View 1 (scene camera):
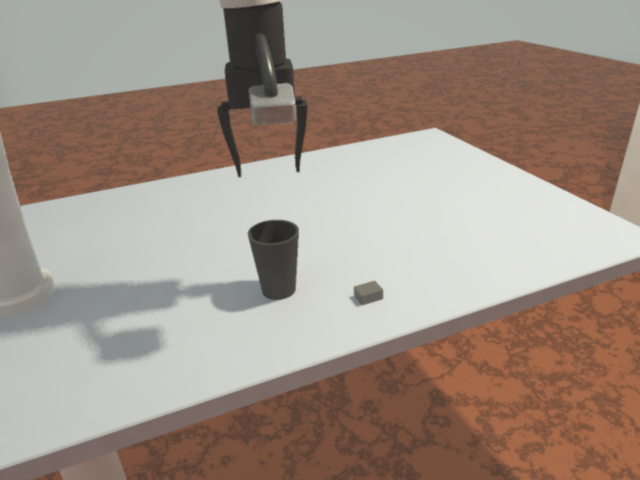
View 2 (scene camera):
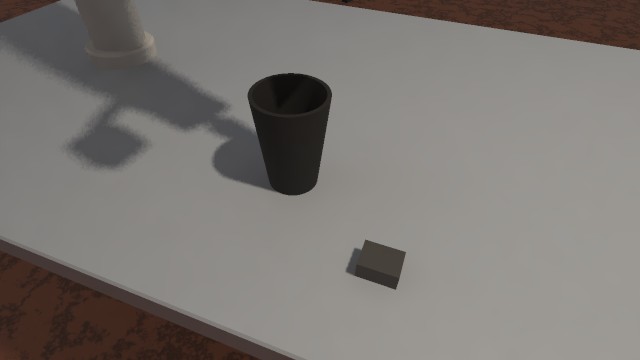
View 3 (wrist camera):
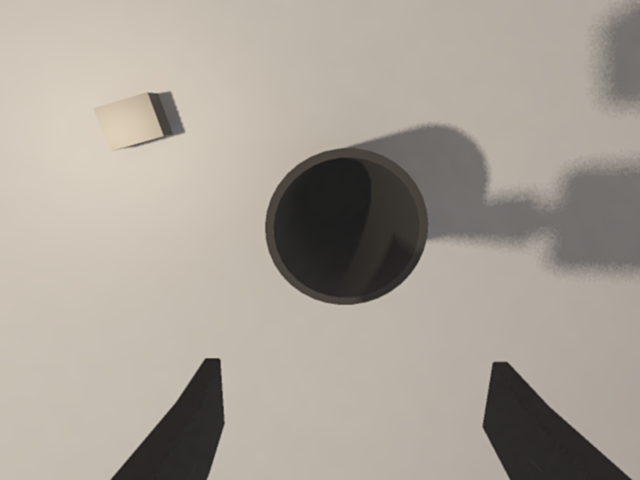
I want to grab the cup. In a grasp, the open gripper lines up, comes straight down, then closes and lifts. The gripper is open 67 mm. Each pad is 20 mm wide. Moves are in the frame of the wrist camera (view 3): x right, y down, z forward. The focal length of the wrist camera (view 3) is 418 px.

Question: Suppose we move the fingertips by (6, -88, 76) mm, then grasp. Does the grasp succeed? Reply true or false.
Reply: false

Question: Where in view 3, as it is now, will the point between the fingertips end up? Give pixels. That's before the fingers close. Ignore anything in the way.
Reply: (354, 128)
